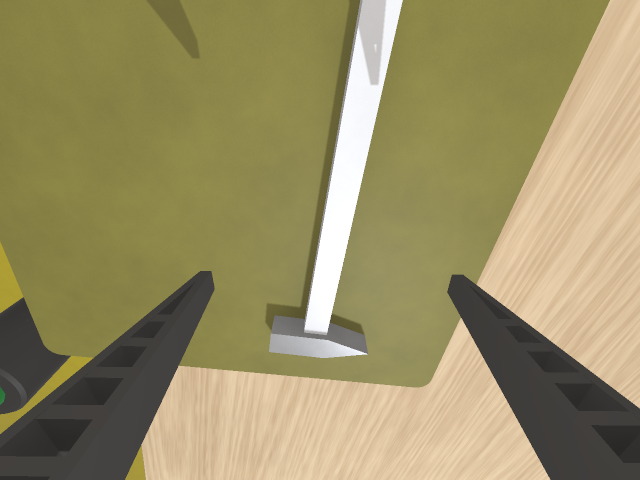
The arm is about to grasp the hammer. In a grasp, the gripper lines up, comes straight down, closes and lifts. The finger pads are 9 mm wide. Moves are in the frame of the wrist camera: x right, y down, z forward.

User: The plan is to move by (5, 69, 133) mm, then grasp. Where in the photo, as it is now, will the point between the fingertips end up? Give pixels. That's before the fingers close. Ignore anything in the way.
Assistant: (331, 340)

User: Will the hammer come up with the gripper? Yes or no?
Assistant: No

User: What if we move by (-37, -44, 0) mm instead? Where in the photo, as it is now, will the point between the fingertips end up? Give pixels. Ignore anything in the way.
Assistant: (236, 170)

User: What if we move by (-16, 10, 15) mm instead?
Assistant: (294, 298)

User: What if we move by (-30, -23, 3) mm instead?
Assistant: (256, 224)

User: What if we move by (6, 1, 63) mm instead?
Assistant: (337, 268)
